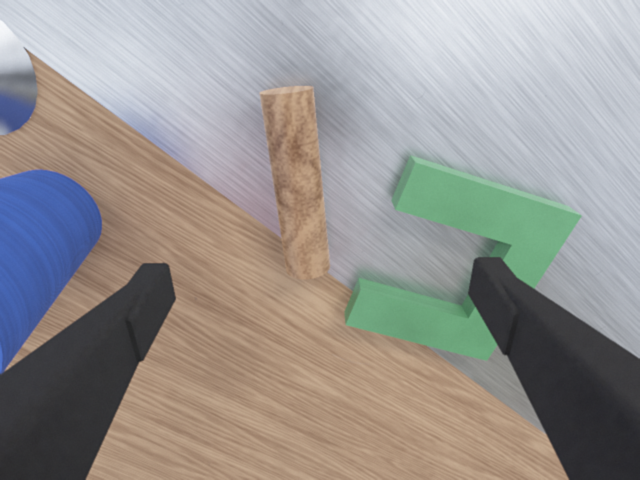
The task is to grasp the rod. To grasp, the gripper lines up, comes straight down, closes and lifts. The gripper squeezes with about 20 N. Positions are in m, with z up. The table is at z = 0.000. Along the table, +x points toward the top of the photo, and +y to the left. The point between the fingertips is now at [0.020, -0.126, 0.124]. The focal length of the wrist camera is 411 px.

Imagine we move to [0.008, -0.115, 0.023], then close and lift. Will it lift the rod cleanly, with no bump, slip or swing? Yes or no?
No
